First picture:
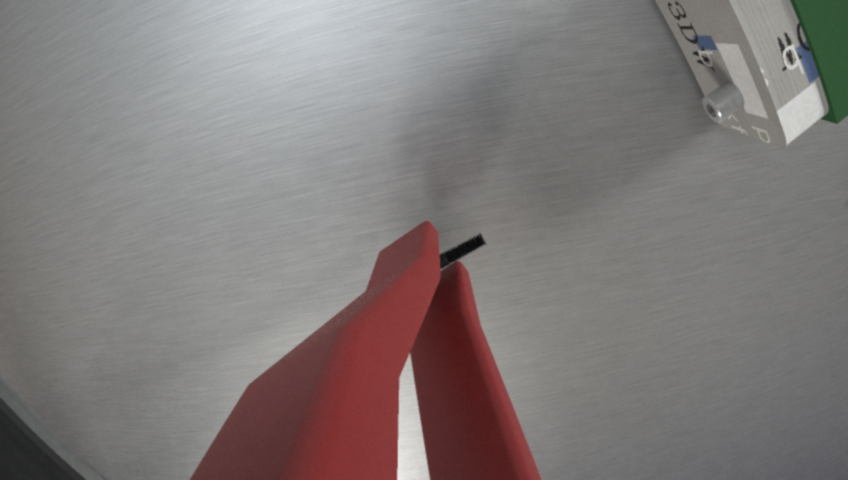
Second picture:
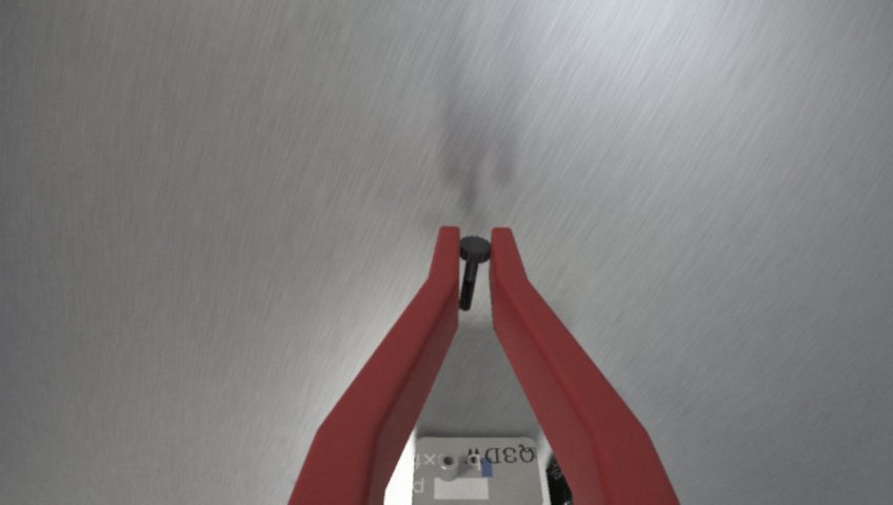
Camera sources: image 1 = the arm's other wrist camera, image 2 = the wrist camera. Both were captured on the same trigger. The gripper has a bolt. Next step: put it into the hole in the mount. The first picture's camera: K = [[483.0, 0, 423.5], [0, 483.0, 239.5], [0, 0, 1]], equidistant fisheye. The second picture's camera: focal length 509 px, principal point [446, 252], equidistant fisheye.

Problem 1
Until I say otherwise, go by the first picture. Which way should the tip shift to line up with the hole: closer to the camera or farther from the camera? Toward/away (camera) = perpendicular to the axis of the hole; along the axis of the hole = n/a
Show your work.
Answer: The first picture: tip at [483, 238], hole at [711, 110]
The second picture: tip at [464, 307], hole at [448, 460]
Let g be the gap along the axis, d the offset away from the first picture's camera, and s the offset downward in the first picture
s ≈ -5.6 mm
In the first picture it looks 67.9 mm out along the axis: 0.92 g + 0.4 d + 0.01 s = 67.9
In the second picture it looks 47.1 mm out along the axis: 0.59 g + 0.74 d - 0.33 s = 47.1
Solving: g = 72.4 mm, d = 3.5 mm
Final answer: closer
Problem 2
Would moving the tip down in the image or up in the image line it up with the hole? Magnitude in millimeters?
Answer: 5.6 mm down
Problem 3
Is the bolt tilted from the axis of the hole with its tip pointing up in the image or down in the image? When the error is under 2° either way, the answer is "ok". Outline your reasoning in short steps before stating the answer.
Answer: Tip at [483, 238]
10 mm back along its center line: [451, 255]
If it were straight, that would be at [453, 258]
The difference has a component of 3.0 px up in the image
At about 3.61 px/mm, that's 3.0 / 3.61 = 0.8 mm
Its back end leans asin(0.8 / 10) = 5° that way, so its tip points down in the image
Final answer: down
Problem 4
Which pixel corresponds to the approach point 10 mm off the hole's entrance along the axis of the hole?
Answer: [684, 129]
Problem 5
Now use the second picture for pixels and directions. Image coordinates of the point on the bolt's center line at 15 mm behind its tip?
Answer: [471, 268]
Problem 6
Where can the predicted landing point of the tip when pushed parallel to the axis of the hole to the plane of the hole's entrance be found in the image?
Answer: [458, 450]
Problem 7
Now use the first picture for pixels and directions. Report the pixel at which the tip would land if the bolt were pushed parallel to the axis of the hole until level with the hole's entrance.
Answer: [695, 96]
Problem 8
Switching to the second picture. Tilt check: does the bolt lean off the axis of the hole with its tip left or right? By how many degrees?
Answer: 6° left
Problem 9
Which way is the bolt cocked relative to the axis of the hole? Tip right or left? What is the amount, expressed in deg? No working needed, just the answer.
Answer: 6° left
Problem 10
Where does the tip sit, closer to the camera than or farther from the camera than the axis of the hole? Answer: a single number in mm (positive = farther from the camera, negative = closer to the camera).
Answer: +5.6
